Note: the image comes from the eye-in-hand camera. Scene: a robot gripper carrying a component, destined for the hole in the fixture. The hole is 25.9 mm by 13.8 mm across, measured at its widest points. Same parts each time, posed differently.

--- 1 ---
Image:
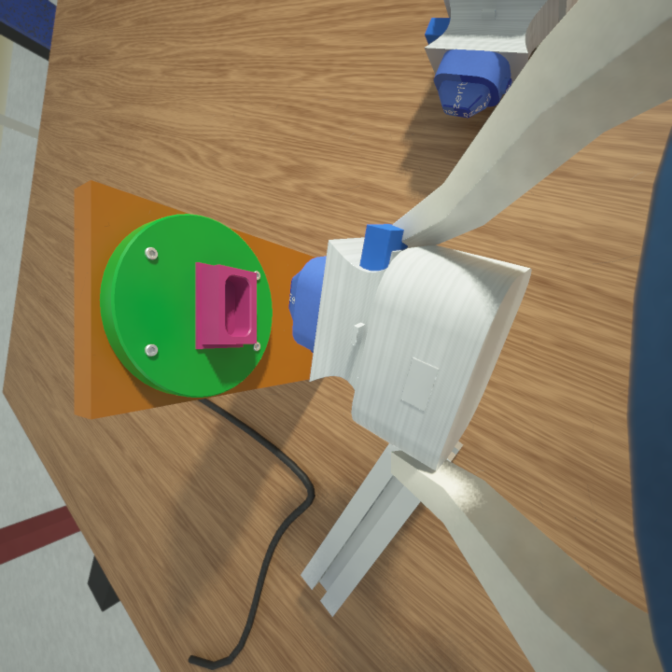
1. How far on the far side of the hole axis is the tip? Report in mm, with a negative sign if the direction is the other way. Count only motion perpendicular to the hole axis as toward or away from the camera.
3
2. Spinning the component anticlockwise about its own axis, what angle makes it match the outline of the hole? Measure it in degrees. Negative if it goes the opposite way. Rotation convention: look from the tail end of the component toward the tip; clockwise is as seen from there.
-16
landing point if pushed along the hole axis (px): [242, 297]
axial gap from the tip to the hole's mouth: 31 mm

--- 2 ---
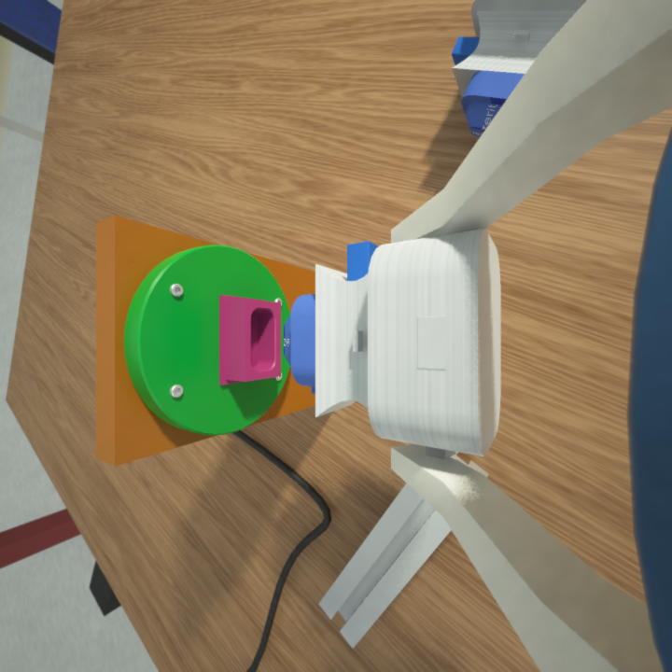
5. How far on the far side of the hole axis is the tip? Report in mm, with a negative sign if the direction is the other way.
0
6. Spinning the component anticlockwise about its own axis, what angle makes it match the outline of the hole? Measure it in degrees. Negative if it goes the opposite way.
0
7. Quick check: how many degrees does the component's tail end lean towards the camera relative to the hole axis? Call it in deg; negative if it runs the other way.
0
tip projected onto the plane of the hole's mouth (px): [264, 339]
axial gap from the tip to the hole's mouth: 15 mm

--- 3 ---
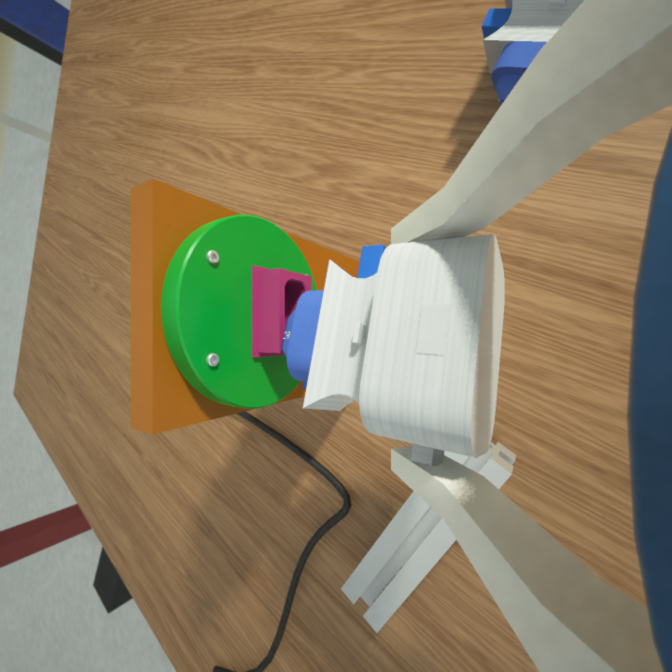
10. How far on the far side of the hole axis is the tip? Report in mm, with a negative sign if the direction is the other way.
-6
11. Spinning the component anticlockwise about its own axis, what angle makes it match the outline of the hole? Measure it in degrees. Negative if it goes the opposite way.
13
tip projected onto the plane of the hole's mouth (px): [287, 335]
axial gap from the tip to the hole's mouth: 1 mm

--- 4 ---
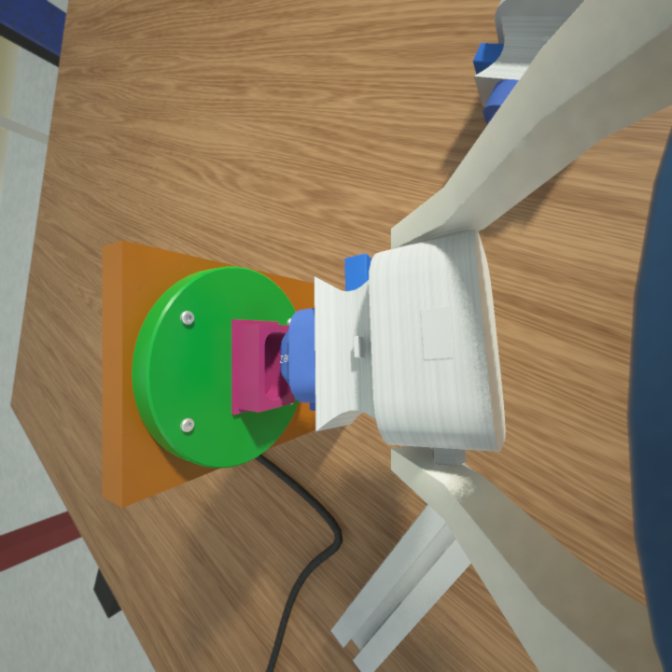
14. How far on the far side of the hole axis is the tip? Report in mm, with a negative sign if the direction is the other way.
-1
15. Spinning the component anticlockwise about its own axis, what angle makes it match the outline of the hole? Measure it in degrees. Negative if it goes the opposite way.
8
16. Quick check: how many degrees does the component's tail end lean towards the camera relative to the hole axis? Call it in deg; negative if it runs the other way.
-3
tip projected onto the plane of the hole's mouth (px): [277, 357]
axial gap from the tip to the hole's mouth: 5 mm

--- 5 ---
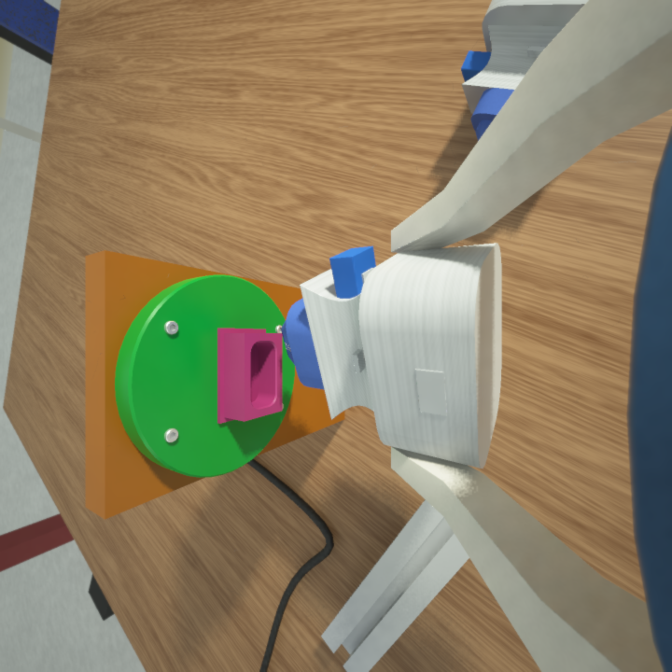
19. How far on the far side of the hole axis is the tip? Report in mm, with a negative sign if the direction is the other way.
4
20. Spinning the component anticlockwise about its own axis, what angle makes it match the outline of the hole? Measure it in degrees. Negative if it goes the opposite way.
-25
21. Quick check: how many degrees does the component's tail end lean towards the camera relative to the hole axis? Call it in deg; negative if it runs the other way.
0
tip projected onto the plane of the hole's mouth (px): [274, 339]
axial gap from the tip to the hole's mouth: 9 mm
